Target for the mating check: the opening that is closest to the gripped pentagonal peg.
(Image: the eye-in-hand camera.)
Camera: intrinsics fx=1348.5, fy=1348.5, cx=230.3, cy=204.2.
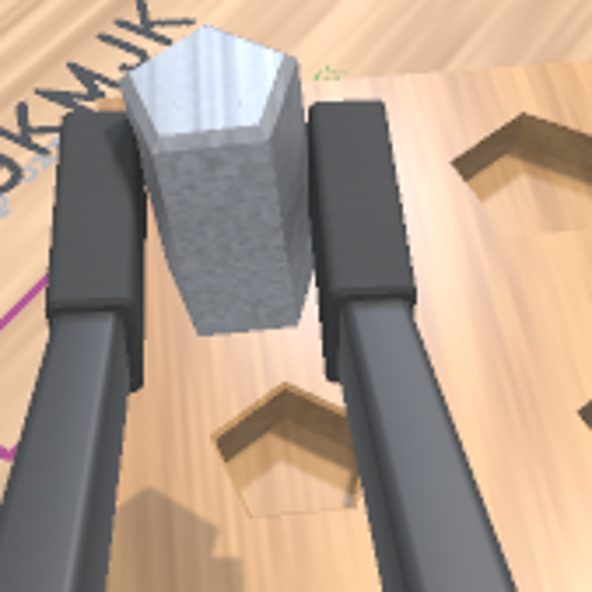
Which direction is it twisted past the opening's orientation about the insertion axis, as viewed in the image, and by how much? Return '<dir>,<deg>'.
clockwise,3

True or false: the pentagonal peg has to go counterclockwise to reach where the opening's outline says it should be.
True.

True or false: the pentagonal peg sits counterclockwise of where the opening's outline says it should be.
False.

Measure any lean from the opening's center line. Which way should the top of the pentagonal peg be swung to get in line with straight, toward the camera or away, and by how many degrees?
Away from the camera, 5°

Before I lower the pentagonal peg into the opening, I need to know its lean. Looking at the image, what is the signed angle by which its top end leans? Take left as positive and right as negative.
5°

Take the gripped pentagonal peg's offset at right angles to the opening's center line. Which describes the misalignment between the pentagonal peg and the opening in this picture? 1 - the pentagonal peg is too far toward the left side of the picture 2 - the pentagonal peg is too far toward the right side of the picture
1

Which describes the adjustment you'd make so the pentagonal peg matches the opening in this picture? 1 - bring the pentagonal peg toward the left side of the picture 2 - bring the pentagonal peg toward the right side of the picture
2

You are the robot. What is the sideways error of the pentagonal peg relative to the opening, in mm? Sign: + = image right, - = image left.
-6.0 mm

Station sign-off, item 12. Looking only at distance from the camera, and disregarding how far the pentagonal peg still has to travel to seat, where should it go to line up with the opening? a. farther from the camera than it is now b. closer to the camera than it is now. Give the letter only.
a

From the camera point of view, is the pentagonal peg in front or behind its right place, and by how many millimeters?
In front, 1.2 mm
